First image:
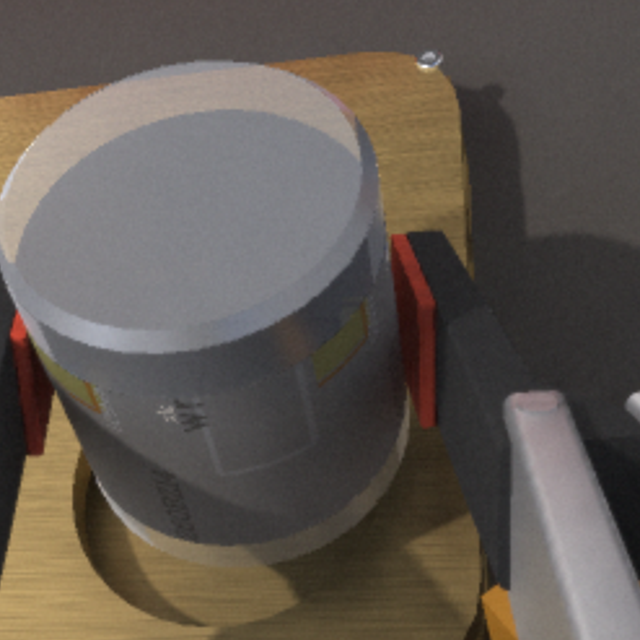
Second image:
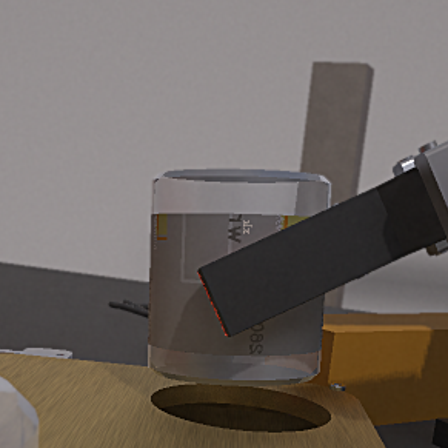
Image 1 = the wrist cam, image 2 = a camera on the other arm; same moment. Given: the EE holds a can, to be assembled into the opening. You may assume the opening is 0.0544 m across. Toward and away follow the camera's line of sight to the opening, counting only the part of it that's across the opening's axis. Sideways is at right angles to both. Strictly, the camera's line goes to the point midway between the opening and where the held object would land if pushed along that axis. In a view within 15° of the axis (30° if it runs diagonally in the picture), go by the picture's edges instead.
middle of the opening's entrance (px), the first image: (224, 469)
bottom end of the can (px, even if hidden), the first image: (249, 426)
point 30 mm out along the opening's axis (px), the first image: (176, 376)
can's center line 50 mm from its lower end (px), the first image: (191, 224)
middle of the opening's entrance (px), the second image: (240, 405)
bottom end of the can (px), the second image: (232, 373)
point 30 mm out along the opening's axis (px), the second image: (251, 306)
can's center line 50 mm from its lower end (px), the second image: (239, 205)
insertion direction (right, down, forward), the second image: [-0.08, 0.96, 0.26]
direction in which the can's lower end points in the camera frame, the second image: [-0.03, 0.98, 0.19]
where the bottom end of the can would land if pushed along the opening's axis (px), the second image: (230, 399)
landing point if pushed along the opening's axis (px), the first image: (260, 450)

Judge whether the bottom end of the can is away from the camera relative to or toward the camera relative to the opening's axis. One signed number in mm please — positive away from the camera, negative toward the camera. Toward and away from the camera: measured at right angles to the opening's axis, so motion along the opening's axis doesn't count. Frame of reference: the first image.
0.1

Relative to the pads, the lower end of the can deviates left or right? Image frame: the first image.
right

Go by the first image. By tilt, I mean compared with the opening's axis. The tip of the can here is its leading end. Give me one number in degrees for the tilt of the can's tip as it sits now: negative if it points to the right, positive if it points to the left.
+5°

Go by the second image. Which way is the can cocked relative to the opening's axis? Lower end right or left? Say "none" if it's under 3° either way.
right

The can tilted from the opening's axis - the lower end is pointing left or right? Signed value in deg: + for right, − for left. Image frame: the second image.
4
